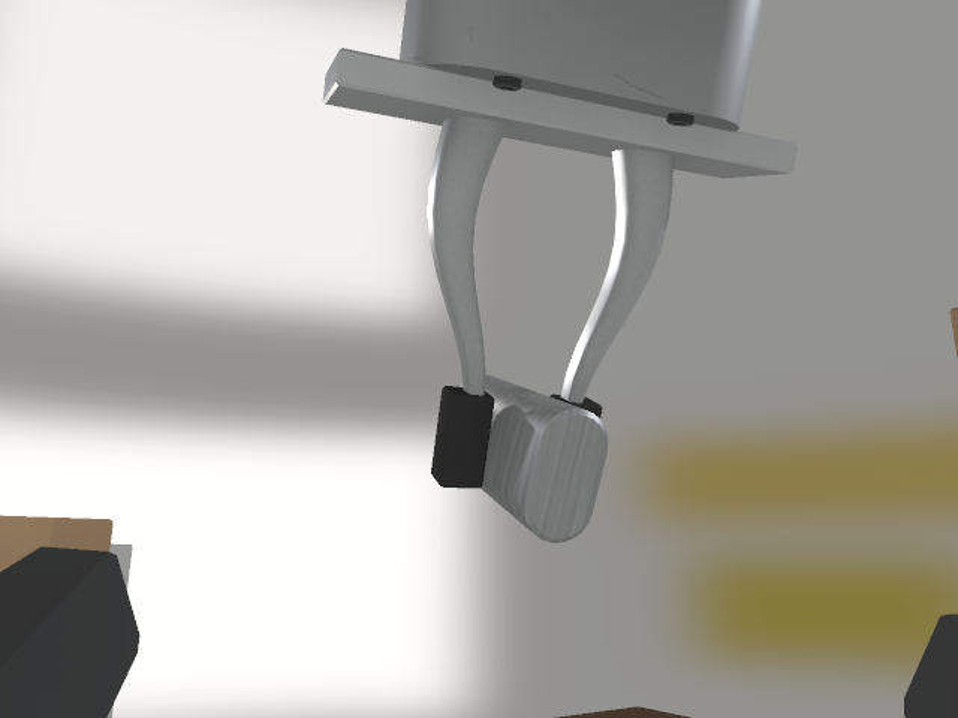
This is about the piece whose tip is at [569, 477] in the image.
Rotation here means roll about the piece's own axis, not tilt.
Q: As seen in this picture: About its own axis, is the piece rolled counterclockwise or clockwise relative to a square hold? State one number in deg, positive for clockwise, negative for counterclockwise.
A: 7.5
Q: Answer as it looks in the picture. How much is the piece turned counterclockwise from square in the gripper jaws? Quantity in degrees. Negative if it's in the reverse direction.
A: -7.5
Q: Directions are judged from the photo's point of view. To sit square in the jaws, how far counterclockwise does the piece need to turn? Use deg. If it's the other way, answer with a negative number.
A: 7.5
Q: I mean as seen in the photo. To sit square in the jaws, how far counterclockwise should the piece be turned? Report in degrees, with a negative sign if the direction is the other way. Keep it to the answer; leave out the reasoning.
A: 7.5
